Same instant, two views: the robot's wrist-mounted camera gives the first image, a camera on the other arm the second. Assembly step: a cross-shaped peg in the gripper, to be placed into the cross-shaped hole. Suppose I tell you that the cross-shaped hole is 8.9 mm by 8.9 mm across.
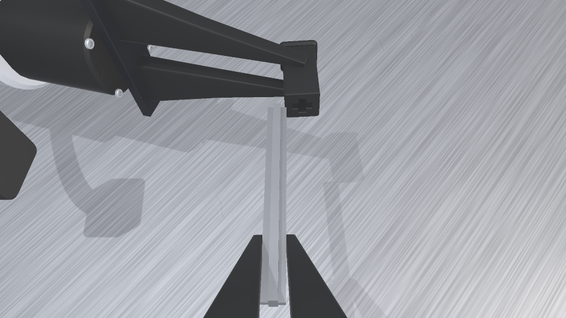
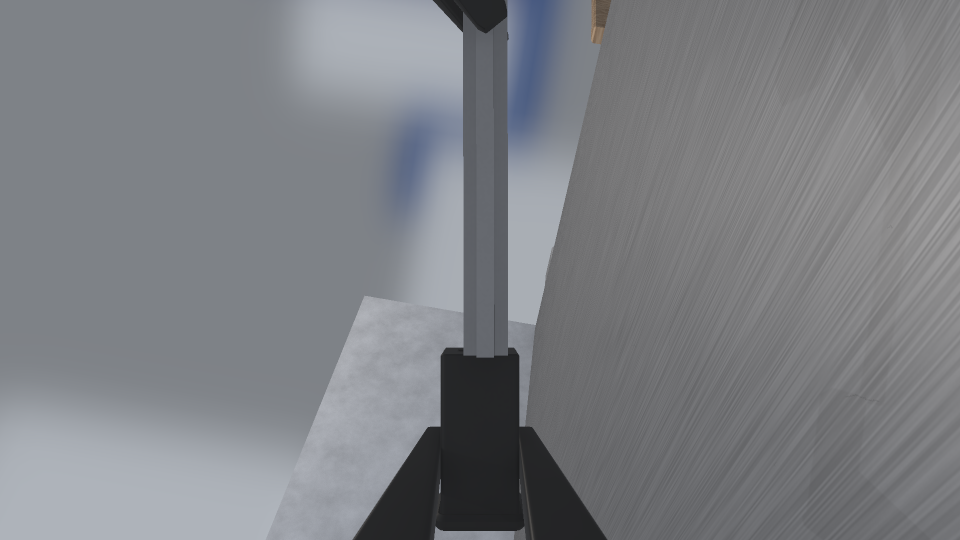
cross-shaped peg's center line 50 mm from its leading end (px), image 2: [485, 102]
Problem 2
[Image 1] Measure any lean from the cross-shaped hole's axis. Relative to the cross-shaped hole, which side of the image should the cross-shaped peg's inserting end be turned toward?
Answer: Left
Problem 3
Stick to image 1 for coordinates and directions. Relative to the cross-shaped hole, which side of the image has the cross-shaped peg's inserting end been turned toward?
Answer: Right
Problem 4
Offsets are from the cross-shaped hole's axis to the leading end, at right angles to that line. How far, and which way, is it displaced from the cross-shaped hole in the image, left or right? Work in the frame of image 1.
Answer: 11.7 mm left
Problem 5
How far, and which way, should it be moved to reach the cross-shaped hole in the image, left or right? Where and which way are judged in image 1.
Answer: 11.7 mm right
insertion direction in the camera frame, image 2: [0.00, 1.00, -0.03]
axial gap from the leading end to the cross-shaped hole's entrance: 0.3 mm
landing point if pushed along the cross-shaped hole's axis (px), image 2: [486, 356]
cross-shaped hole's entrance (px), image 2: [480, 350]
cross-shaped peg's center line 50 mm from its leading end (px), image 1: [275, 205]
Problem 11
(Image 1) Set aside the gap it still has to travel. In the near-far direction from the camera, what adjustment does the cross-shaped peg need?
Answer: Move it nearer the camera.
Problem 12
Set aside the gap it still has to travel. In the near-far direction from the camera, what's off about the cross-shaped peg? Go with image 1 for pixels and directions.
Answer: It's too far from the camera.
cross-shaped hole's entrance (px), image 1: [302, 106]
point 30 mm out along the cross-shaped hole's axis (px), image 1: [306, 159]
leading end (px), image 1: [277, 109]
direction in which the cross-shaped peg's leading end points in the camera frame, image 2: [0.00, 1.00, 0.00]
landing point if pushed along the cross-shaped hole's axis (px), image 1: [277, 109]
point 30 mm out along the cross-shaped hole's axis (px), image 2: [480, 213]
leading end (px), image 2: [486, 354]
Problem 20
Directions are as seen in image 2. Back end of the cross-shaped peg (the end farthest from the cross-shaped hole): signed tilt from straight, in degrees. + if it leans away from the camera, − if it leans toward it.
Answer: -2°
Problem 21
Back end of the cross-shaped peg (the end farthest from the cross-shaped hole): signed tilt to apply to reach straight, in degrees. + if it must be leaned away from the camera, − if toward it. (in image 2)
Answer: 2°
